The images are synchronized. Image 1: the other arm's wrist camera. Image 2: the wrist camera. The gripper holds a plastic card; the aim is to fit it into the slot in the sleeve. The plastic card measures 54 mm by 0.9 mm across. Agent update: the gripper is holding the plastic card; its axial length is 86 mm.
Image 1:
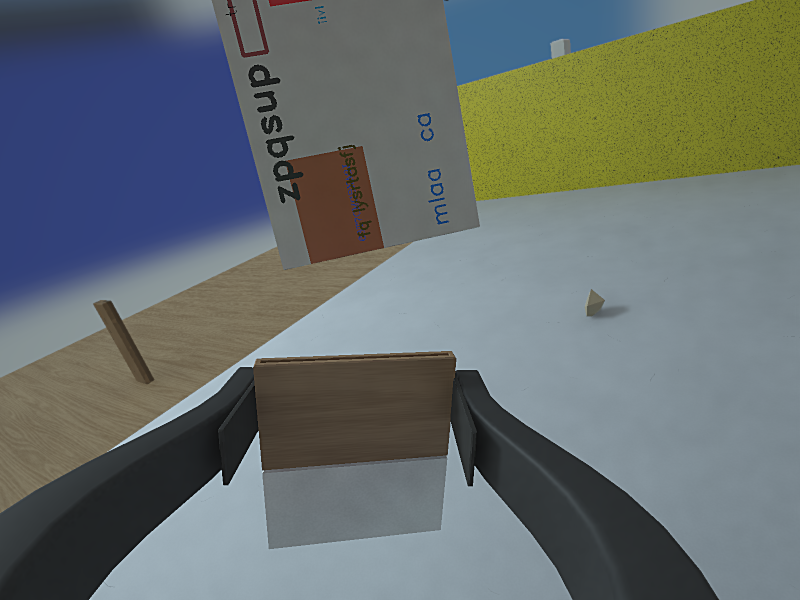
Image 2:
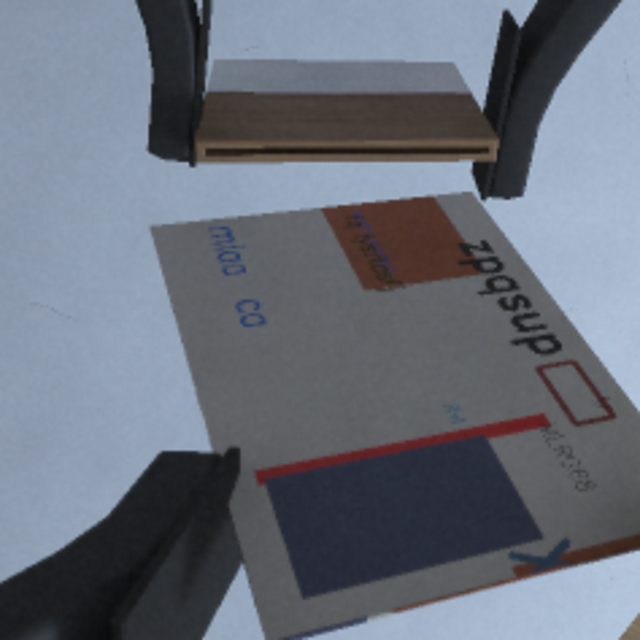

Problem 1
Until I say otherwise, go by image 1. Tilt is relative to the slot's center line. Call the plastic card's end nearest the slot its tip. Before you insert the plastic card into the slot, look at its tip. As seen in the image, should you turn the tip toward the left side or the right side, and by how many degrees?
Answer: The left side, 13 degrees
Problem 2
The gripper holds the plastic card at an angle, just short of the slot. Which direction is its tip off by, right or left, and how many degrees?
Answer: Right, 13 degrees
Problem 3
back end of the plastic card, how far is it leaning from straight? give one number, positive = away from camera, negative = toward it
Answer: +8°
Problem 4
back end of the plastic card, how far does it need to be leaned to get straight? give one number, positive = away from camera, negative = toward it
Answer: -8°
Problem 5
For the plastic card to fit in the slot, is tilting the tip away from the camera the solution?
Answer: Yes
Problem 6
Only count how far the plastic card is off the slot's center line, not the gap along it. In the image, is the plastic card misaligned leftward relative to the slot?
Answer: No
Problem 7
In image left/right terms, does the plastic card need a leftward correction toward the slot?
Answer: Yes
